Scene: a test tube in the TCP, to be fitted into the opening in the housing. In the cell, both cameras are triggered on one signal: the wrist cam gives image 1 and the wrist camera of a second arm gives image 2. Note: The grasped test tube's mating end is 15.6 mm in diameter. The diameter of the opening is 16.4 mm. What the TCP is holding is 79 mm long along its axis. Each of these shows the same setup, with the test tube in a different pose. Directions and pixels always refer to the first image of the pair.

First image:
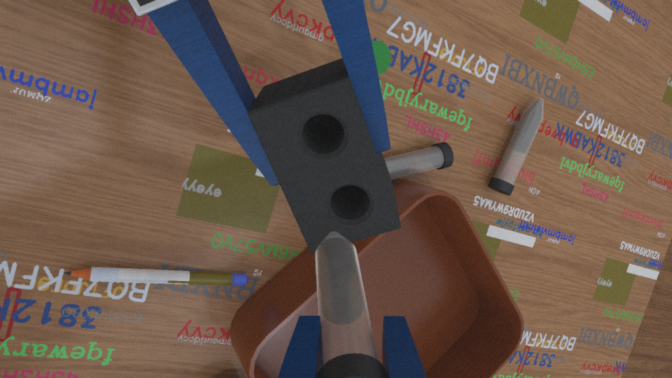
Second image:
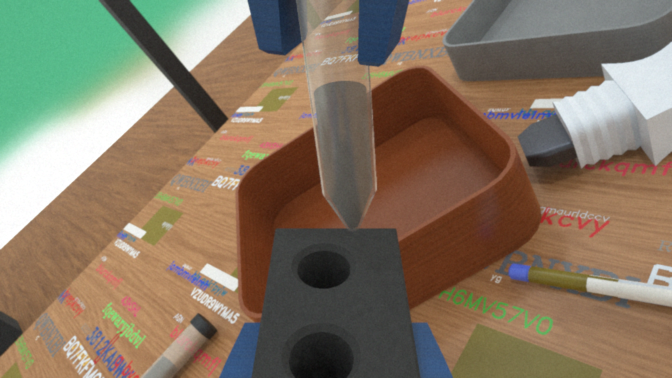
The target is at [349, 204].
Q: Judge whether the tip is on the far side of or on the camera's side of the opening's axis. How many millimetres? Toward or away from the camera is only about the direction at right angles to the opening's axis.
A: Far side, 9 mm
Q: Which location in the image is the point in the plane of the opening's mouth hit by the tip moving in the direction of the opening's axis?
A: [334, 222]

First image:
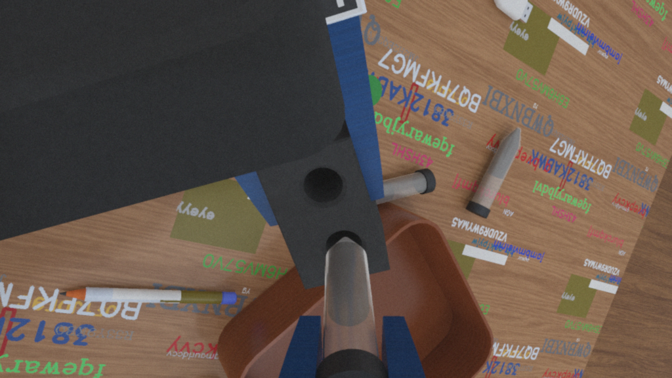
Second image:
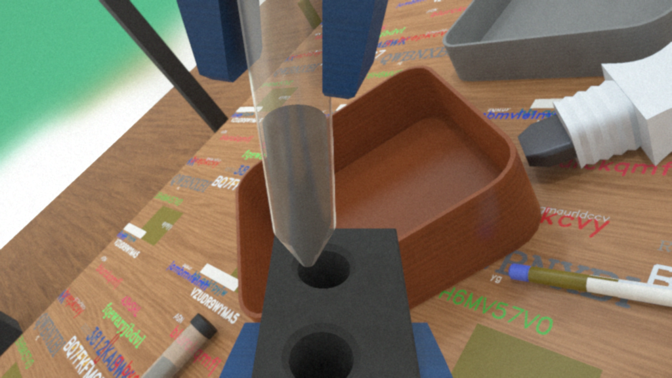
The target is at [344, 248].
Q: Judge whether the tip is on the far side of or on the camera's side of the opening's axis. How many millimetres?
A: Camera's side, 13 mm
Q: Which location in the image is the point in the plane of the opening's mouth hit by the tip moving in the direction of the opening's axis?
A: [344, 223]
